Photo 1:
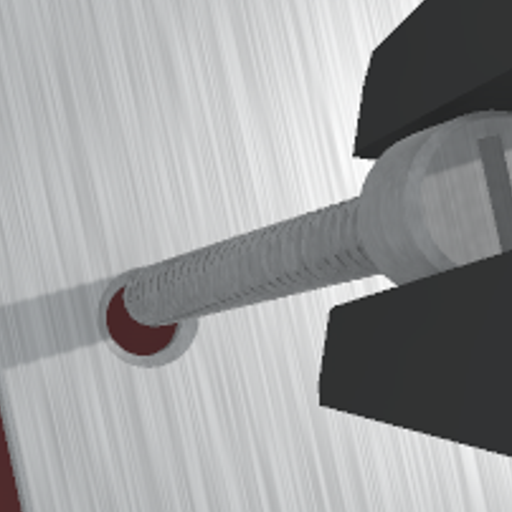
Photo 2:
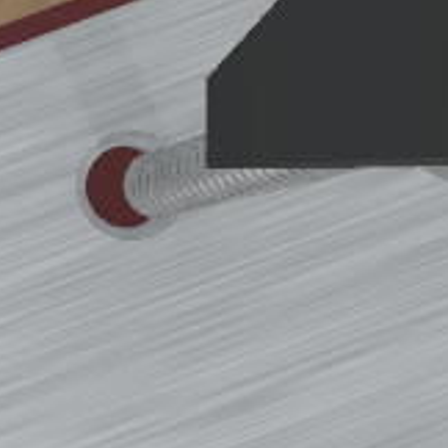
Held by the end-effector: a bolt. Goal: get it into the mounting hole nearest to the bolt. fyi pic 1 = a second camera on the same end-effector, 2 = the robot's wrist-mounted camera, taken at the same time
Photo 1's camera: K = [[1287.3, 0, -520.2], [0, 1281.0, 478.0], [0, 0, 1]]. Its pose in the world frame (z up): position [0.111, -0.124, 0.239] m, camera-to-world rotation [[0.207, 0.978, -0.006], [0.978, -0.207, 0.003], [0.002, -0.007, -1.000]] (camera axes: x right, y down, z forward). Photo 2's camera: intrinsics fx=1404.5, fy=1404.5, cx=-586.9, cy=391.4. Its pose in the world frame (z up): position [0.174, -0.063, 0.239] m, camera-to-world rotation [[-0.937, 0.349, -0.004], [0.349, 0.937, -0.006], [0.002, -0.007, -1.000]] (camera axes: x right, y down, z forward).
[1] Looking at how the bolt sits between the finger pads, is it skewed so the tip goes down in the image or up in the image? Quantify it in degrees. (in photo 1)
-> 0°
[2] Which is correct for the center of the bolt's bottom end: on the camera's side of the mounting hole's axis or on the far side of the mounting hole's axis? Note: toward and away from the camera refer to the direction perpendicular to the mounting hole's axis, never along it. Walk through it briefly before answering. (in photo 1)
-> Photo 1: tip at (152, 296), mounting hole at (148, 317)
Photo 2: tip at (155, 185), mounting hole at (131, 185)
Let g be the gap along the axis, d the offset away from photo 1's camera, and s the offset downward in photo 1
s ≈ -1.8 mm
In photo 1 it looks 0.8 mm out along the axis: 0.47 g + 0.88 d + 0.01 s = 0.8
In photo 2 it looks 0.6 mm across the axis (down is positive): 0.99 d + 0.12 s = 0.6
Solving: g = 0.2 mm, d = 0.8 mm
Answer: Far side
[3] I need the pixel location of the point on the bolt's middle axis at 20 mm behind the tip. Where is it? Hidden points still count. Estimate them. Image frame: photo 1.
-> (283, 259)
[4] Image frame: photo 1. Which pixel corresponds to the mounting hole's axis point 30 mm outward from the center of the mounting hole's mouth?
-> (365, 261)
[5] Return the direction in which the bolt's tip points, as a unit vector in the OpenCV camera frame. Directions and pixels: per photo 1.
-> [0.00, 0.01, 1.00]
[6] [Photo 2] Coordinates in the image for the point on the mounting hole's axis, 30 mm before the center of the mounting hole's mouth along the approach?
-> (364, 115)
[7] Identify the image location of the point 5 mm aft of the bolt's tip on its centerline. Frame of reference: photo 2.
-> (186, 176)
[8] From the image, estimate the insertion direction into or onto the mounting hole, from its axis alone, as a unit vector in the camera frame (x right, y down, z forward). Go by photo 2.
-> [0.00, 0.01, 1.00]
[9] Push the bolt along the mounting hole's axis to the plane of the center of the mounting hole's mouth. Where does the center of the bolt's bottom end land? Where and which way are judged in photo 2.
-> (154, 185)
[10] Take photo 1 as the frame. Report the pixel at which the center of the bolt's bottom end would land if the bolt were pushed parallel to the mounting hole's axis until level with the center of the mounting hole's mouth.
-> (151, 296)
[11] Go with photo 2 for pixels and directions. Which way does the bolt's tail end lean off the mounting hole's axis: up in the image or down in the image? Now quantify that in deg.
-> 0°
